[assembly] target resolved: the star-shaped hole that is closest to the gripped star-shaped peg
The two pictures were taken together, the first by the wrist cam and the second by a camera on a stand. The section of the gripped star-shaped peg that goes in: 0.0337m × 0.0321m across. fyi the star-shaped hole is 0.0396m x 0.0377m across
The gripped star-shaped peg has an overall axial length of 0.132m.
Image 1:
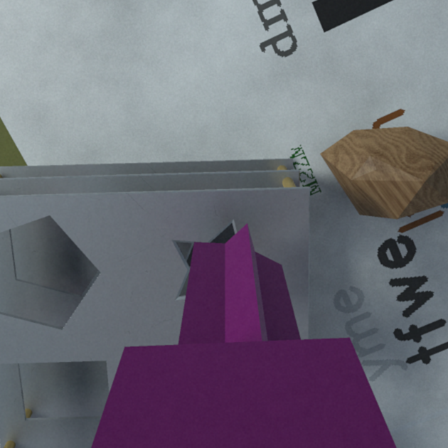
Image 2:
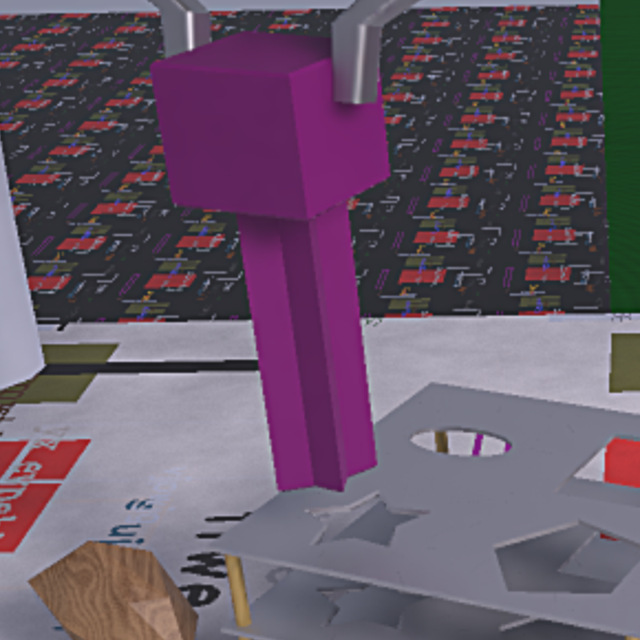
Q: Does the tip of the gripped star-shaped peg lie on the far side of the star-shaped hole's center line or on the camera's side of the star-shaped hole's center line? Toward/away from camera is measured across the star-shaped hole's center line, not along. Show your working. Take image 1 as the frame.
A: Image 1: tip at (234, 265), star-shaped hole at (217, 269)
Image 2: tip at (322, 474), star-shaped hole at (363, 519)
Let g be the gap along the axis, d the offset away from image 1's camera, and s the offset to the right in image 1
s ≈ 6.4 mm
In image 1 it looks -1.5 mm out along the axis: 0.4 g + 0.92 d - 0.03 s = -1.5
In image 2 it looks 15.8 mm out along the axis: 0.89 g + 0.36 d + 0.26 s = 15.8
Solving: g = 20.0 mm, d = -10.1 mm
Final answer: camera's side
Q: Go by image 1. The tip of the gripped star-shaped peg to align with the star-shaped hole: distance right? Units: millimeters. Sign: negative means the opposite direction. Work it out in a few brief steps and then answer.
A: Tip at (234, 265), star-shaped hole at (217, 269)
Gap along the axis ≈ 19.8 mm
Pushed straight in, it lands at (233, 246)
Its miss has a component of 15.6 px right
Scale that way ≈ 2.43 px/mm
Offset = 15.6 / 2.43 = 6.4 mm
Final answer: -6.4
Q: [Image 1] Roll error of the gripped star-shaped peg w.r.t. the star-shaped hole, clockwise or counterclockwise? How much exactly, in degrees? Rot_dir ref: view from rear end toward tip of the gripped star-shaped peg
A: counterclockwise, 1°
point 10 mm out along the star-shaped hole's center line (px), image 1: (217, 279)
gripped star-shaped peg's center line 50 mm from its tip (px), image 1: (236, 334)
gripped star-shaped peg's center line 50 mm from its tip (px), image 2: (302, 327)
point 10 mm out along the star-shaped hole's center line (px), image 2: (359, 492)
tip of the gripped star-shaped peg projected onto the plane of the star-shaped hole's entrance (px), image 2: (329, 529)
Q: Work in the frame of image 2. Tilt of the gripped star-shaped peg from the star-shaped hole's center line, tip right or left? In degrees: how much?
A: 0°
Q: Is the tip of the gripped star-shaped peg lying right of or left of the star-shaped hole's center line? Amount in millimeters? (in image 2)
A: left, 11.1 mm
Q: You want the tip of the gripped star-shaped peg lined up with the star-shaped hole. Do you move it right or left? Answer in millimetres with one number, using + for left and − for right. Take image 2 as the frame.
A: -11.1
